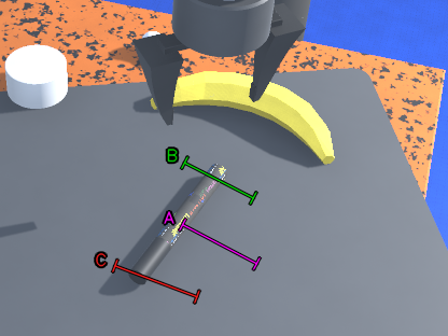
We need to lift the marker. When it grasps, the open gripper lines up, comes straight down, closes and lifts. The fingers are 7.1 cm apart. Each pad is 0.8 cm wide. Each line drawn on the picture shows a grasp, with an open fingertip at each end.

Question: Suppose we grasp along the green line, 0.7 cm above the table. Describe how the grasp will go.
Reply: It's held firmly, and lifts cleanly.
